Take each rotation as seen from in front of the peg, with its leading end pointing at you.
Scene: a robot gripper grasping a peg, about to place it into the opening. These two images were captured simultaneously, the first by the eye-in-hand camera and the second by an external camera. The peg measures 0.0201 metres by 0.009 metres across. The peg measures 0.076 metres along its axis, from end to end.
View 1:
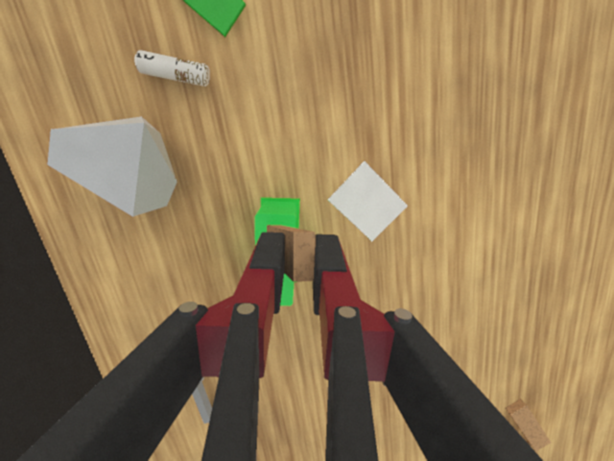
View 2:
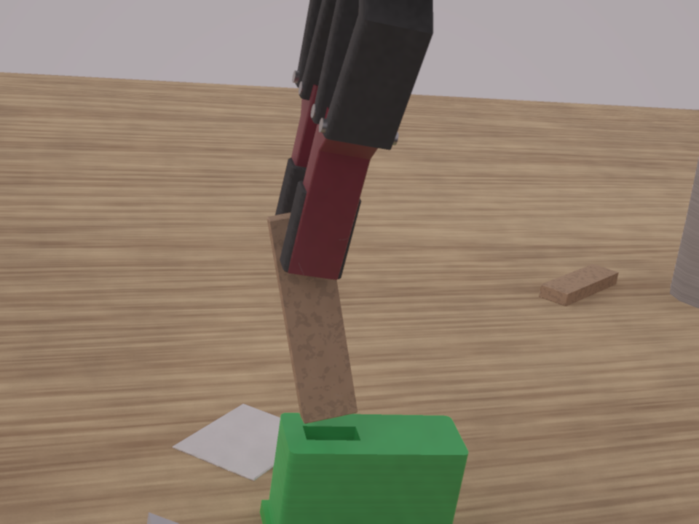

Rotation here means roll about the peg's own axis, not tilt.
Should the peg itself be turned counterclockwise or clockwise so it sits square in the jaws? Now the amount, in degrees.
Counterclockwise, 2 degrees

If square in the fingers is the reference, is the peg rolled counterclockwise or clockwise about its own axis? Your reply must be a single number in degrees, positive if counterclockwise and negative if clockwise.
-2

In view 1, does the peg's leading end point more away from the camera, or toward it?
Away
